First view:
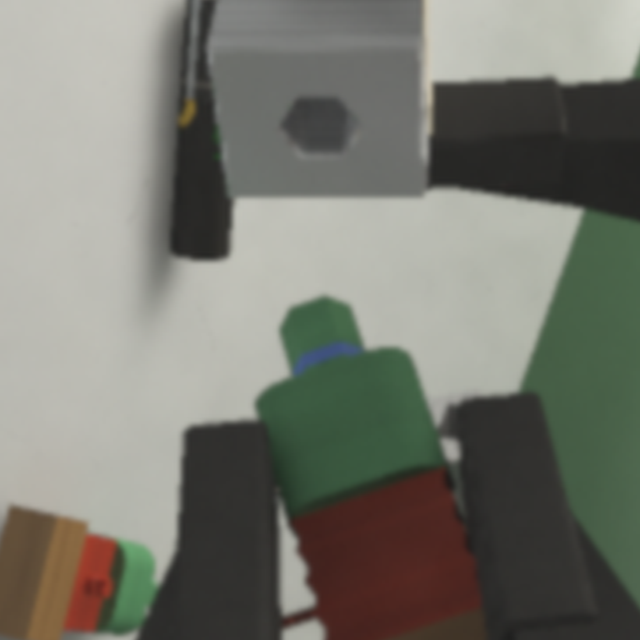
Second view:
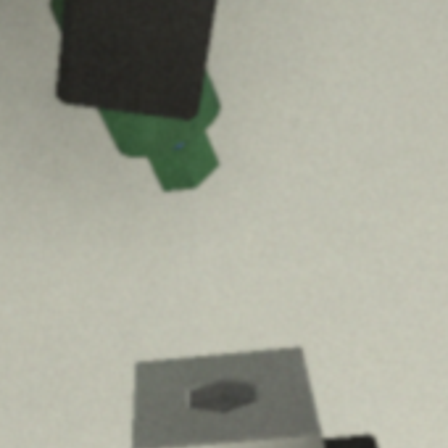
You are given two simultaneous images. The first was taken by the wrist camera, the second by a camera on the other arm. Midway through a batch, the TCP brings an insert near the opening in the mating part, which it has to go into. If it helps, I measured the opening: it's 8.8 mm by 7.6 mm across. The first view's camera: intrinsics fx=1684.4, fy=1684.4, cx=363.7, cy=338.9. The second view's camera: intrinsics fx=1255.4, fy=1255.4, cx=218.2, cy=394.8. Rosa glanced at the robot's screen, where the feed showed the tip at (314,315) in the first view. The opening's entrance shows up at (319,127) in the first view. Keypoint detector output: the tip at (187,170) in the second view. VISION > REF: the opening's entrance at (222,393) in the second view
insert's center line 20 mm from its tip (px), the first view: (369,497)
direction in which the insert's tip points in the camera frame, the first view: [-0.27, -0.84, 0.48]
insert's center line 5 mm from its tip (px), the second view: (170,133)
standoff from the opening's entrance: 27 mm
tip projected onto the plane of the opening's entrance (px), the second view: (210,401)
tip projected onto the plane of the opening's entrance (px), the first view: (335,138)

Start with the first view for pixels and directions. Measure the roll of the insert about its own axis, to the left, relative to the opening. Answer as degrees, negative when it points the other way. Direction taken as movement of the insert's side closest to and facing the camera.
10

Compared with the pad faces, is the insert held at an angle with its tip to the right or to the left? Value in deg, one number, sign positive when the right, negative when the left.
-10

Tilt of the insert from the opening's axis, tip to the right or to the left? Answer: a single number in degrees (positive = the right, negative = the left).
-21

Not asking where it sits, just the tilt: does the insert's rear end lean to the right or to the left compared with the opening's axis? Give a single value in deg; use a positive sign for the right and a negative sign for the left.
21

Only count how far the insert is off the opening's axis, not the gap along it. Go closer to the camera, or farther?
Closer.

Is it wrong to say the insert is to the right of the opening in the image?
No

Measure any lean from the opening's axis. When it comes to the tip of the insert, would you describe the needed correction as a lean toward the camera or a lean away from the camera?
Away

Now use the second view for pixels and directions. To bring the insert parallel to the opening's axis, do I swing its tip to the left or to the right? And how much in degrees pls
left, 15°
